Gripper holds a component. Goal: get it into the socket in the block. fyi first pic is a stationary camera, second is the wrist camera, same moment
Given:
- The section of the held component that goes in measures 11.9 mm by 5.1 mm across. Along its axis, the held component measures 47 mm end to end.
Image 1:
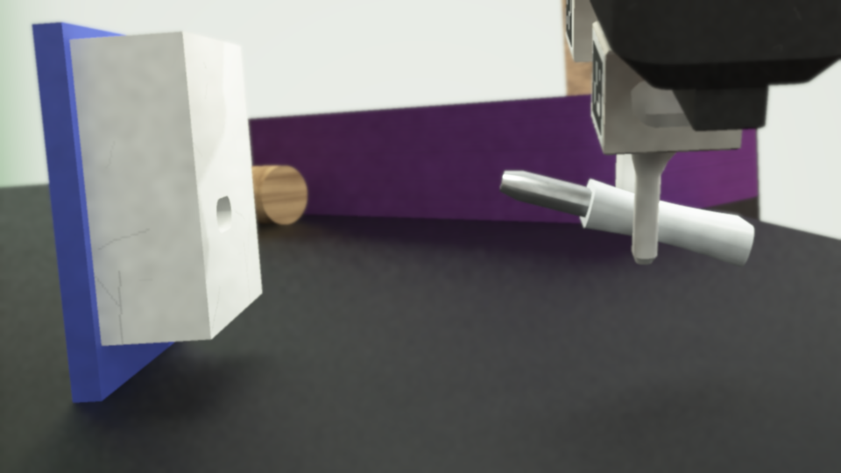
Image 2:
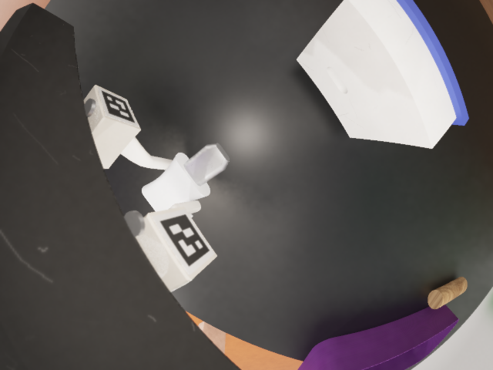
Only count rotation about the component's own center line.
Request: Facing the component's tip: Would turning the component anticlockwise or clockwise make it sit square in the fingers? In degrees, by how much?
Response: clockwise, 17 degrees

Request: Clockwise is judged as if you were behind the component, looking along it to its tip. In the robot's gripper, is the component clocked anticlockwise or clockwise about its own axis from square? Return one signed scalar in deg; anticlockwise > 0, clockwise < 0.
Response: -17

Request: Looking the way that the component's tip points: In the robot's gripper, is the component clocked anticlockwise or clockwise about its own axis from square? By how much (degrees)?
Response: clockwise, 17 degrees
